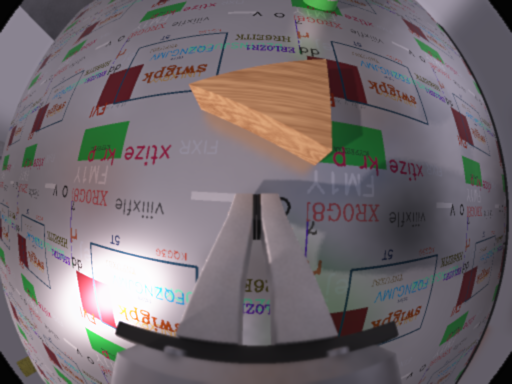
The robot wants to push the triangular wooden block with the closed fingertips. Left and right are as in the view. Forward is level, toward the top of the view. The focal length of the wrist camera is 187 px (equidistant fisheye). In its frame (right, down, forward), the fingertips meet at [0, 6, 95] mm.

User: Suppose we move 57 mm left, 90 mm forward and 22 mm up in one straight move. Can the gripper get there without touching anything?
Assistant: No.

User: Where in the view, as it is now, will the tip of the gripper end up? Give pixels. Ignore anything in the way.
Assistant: [165, 54]
